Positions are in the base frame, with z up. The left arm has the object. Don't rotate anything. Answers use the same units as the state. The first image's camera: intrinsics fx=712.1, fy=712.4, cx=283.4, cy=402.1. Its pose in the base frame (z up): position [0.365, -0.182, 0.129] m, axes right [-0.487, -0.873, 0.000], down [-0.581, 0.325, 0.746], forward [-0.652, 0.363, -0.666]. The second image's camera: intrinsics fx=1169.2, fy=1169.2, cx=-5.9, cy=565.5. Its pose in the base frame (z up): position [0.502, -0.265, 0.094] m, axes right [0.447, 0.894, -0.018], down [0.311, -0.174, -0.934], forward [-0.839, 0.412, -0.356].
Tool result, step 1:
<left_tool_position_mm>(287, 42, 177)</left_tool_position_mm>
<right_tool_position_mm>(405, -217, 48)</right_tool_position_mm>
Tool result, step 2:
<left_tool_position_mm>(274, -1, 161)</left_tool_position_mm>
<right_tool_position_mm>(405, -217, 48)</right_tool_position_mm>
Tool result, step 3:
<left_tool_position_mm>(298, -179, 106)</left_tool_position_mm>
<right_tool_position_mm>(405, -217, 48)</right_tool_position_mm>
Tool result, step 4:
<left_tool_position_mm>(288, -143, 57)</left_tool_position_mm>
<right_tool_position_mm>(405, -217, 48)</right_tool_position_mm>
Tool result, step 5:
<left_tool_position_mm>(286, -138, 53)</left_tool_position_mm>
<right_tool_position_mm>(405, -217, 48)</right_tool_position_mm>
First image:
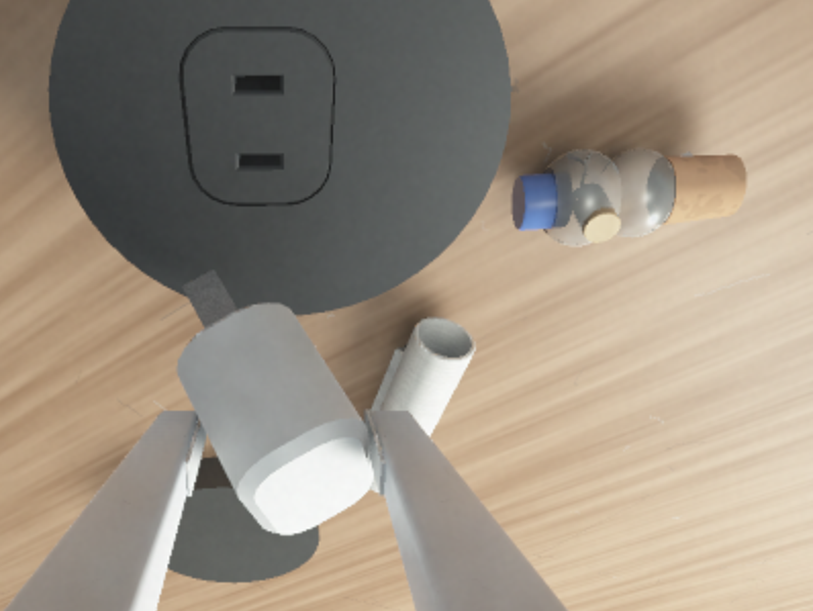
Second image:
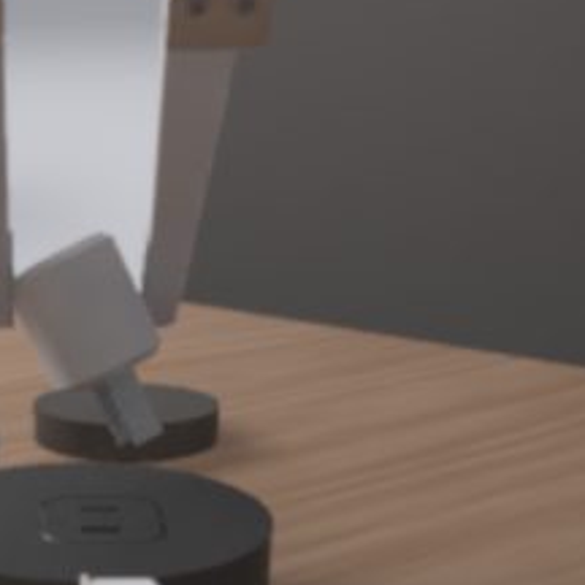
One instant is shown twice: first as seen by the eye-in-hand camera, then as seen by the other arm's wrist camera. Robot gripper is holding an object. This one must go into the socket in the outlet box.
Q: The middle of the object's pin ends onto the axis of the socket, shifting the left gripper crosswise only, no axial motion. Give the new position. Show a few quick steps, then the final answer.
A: Now at (286, -138, 53)
Move by (21, -23, 0)
x: 286 + 21 = 307
y: -138 - 23 = -161
z: 53 + 0 = 53
=> (307, -161, 53)

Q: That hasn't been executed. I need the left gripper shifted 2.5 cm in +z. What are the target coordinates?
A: (286, -138, 78)
